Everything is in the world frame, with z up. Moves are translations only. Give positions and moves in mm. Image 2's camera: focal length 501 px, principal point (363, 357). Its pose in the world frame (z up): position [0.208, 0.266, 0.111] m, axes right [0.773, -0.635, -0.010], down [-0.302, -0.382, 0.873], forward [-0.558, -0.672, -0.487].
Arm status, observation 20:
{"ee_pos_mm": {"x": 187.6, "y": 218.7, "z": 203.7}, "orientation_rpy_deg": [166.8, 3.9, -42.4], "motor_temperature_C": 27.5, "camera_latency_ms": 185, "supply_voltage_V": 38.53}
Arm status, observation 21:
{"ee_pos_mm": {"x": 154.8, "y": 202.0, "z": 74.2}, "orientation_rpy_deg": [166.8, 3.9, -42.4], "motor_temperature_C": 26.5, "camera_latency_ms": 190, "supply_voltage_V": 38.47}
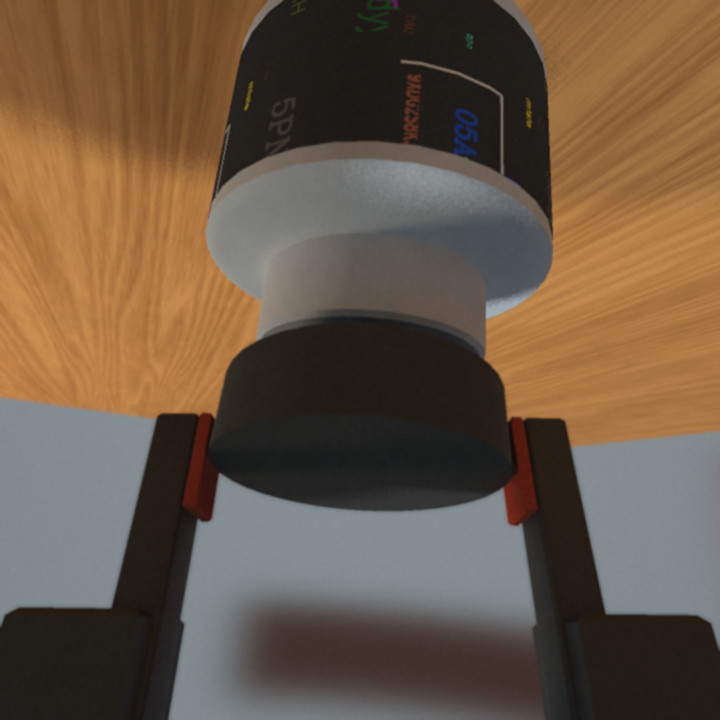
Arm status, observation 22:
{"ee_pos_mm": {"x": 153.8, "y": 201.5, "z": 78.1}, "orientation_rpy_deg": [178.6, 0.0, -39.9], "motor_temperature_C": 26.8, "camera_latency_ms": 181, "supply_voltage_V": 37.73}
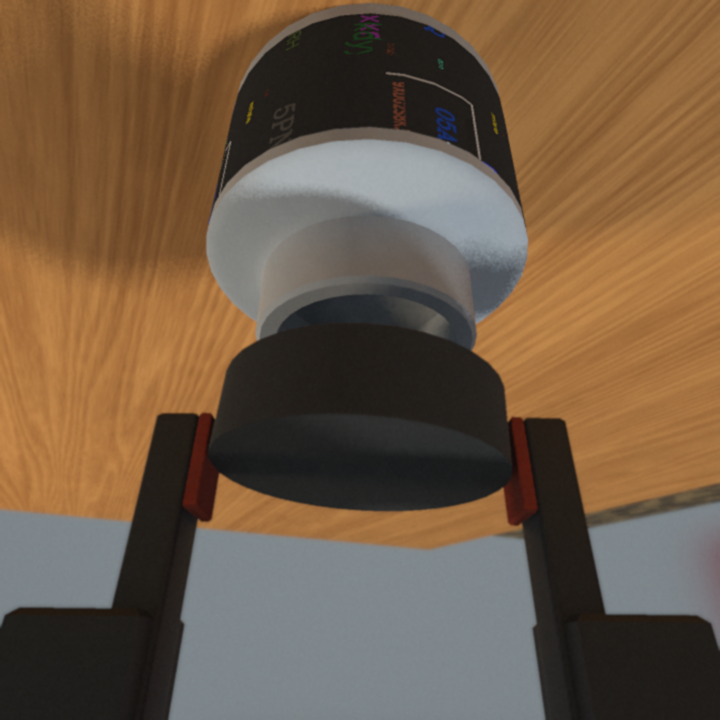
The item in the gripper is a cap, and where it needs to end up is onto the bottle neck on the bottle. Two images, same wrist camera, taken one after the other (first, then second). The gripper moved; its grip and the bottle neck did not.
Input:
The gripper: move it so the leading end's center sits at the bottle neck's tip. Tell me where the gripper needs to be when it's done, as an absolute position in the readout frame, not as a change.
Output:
{"x": 152.5, "y": 199.5, "z": 65.7}
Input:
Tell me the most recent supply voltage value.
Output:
37.73 V
